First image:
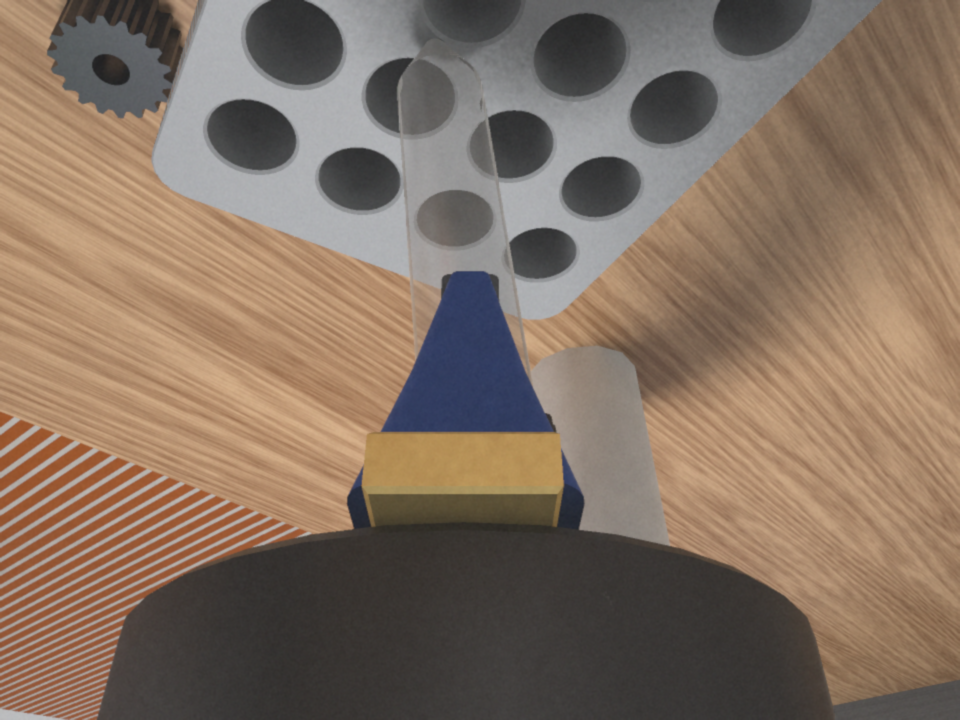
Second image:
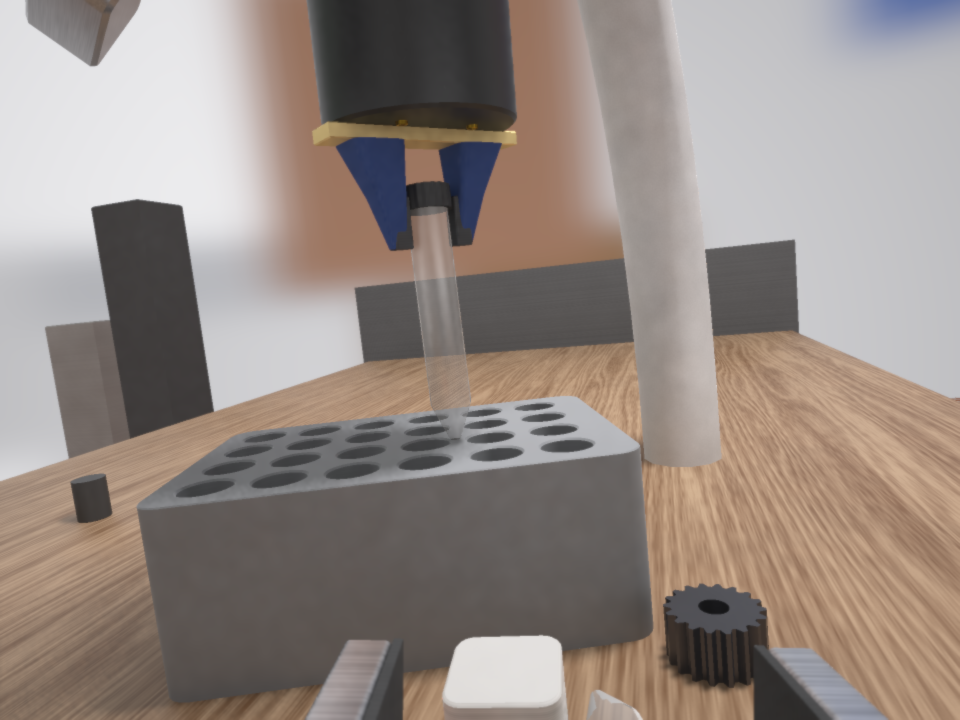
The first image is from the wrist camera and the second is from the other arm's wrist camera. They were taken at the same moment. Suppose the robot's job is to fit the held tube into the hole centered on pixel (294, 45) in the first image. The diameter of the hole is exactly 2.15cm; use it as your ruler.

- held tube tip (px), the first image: (434, 47)
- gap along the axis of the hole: 1.3 mm
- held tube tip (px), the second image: (455, 438)
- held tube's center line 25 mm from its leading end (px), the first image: (443, 117)
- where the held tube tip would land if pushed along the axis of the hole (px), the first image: (434, 44)
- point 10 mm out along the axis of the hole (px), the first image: (290, 71)
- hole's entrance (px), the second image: (496, 453)
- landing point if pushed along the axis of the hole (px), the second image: (455, 441)
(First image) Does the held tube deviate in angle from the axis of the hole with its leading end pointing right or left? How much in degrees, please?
3.2° left
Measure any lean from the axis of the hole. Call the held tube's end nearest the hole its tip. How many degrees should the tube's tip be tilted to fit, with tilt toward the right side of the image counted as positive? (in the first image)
3.2°
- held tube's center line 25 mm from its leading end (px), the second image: (448, 383)
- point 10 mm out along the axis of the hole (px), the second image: (493, 429)
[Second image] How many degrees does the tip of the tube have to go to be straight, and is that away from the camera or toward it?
3.1°, away from the camera
